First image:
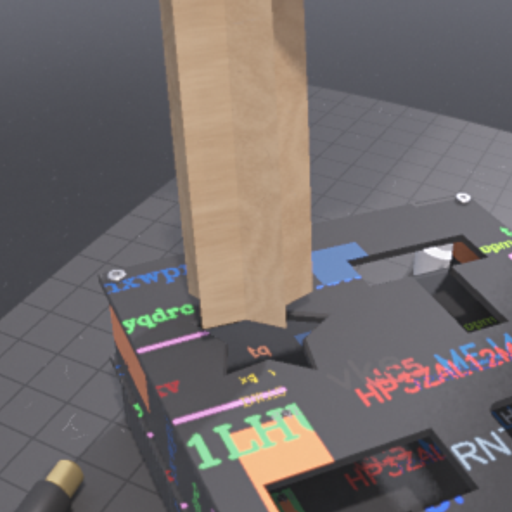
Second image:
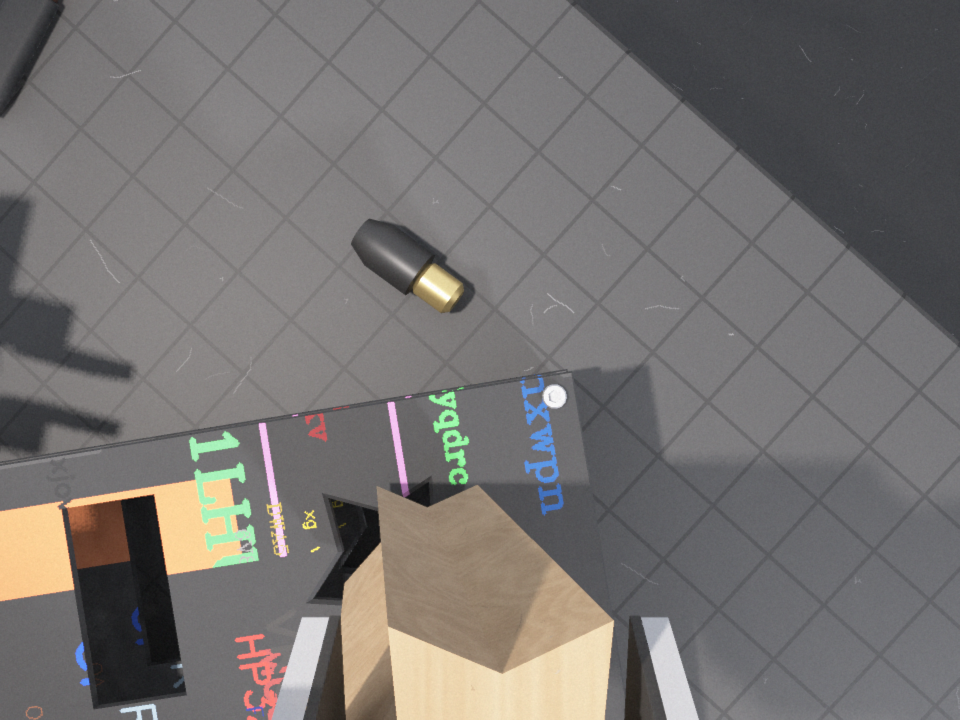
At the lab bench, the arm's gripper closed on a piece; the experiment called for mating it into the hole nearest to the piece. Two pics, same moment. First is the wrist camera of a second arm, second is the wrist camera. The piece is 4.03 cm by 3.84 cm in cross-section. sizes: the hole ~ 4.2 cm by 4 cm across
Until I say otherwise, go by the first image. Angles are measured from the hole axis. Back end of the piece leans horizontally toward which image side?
Left

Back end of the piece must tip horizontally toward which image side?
Right

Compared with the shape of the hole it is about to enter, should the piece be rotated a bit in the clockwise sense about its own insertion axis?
No

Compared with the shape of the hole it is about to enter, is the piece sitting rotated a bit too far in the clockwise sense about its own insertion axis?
Yes

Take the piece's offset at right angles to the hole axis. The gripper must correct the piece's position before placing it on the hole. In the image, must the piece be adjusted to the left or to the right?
To the right

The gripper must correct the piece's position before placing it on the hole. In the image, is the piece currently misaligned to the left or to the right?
To the left

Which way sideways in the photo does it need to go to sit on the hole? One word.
right

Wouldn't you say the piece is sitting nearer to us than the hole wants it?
No

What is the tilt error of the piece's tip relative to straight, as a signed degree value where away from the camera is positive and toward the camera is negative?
-8°

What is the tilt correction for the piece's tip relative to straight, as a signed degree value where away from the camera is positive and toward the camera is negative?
+8°
